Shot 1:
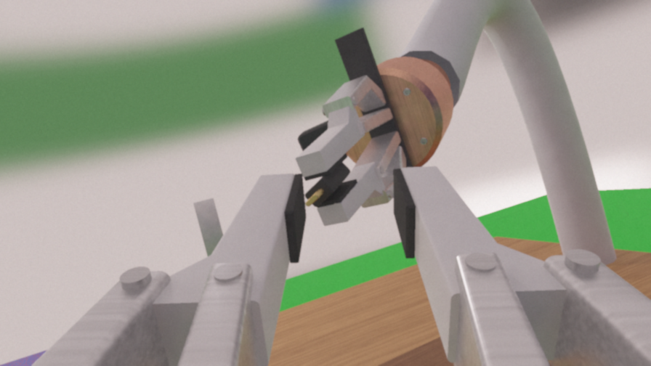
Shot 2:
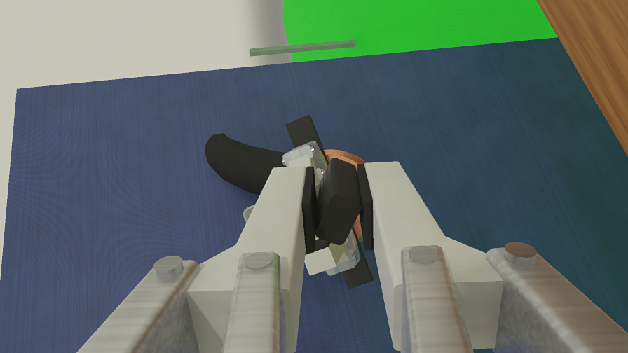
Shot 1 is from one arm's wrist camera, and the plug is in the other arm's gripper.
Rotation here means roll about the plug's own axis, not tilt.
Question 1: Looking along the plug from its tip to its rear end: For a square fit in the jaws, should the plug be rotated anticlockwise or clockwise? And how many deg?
25.4 degrees clockwise

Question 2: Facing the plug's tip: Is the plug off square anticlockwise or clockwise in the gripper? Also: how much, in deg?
25.4 degrees anticlockwise

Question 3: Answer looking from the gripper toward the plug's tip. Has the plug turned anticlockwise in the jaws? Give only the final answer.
No

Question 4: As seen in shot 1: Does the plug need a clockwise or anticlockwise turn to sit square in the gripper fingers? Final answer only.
Clockwise
